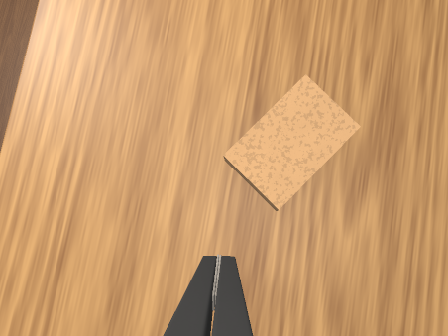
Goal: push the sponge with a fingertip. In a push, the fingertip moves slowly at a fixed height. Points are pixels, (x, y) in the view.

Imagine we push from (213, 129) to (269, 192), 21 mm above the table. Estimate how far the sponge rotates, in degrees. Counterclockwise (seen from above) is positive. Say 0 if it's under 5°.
43
